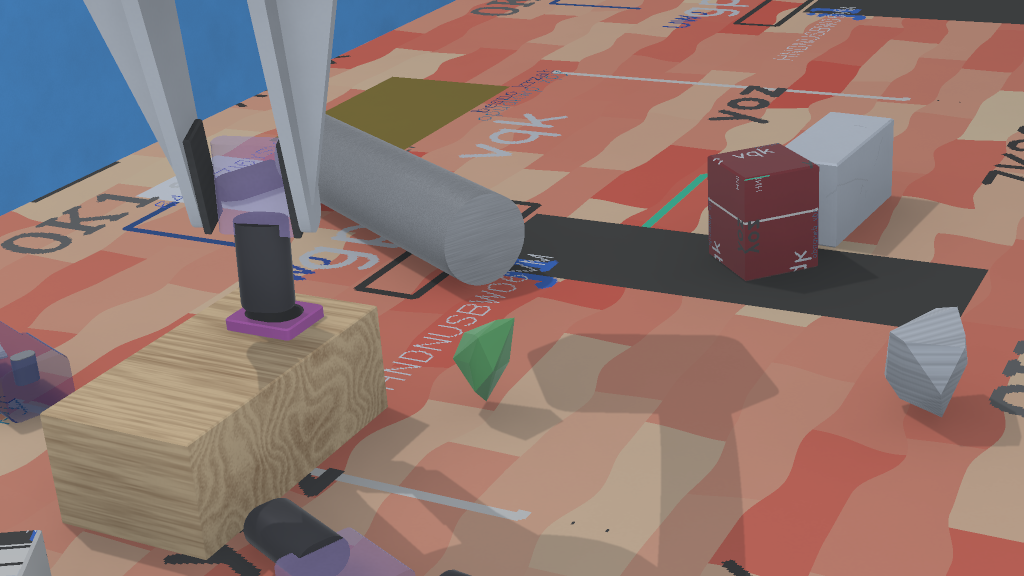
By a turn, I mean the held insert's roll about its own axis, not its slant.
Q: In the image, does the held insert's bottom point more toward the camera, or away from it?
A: away
